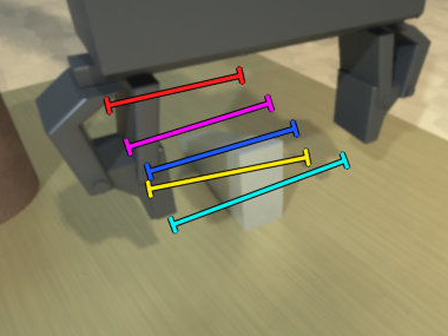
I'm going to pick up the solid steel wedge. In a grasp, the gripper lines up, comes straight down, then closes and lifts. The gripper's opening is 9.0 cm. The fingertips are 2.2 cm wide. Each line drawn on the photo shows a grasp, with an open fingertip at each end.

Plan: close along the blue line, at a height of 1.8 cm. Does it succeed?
Yes.
